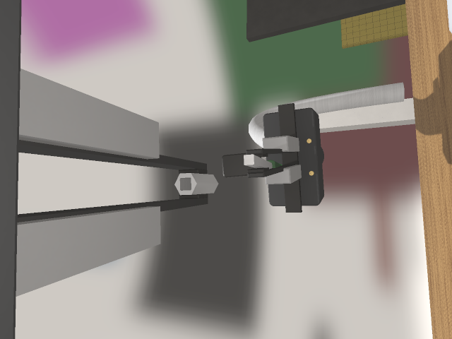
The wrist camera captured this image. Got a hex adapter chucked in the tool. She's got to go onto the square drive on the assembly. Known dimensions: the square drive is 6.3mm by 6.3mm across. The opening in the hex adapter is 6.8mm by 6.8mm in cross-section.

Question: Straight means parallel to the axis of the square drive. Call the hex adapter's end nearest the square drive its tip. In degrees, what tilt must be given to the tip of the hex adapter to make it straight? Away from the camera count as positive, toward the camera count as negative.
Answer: +2°
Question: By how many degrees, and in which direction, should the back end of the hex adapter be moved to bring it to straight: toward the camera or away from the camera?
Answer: 2°, toward the camera
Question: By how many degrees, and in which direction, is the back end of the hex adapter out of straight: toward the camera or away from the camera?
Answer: 2°, away from the camera
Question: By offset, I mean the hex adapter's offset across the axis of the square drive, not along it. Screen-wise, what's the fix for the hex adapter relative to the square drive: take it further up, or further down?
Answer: Take it further up on the screen.
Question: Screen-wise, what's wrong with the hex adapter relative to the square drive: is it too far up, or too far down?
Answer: It's too far down on the screen.
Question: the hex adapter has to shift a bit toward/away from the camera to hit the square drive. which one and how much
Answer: toward, 23.5 mm
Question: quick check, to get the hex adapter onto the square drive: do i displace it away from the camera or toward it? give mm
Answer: toward the camera, 23.5 mm
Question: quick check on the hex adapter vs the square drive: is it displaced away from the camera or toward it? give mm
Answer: away from the camera, 23.5 mm
